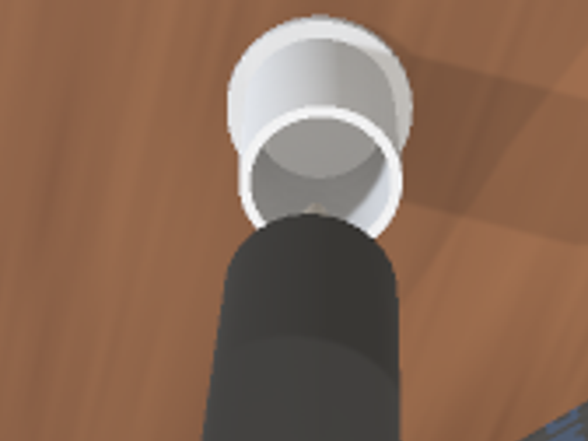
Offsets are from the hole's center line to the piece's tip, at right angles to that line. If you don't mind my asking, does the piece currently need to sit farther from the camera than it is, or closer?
farther

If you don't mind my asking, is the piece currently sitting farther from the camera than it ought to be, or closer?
closer

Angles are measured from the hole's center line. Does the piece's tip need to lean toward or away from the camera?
It needs to lean toward the camera.

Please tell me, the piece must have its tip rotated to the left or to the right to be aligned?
To the left.

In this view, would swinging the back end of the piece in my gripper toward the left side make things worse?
Yes
